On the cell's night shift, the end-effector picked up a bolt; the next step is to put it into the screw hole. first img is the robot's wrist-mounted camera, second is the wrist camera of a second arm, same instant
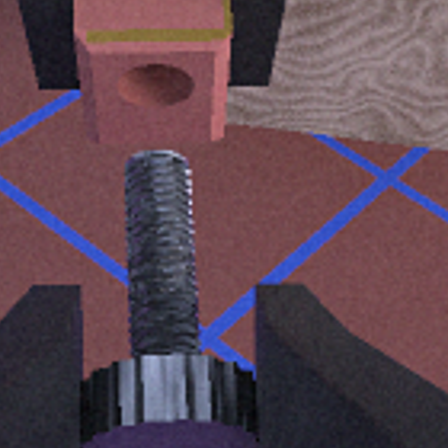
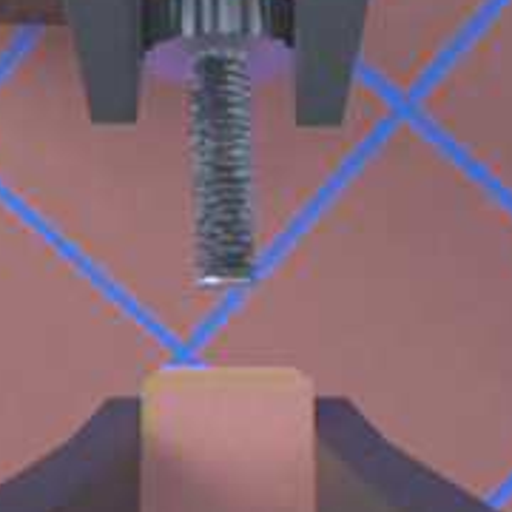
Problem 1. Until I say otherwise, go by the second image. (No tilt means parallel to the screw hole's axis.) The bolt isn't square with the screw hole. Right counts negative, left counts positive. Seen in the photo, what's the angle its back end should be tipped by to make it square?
-2°
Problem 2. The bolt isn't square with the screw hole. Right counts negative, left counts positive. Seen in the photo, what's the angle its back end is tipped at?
2°
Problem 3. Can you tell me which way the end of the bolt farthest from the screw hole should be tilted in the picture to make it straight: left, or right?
Right
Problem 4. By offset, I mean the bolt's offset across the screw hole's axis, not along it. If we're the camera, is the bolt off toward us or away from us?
away from us
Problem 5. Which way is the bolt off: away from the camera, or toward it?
away
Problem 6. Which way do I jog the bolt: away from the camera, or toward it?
toward
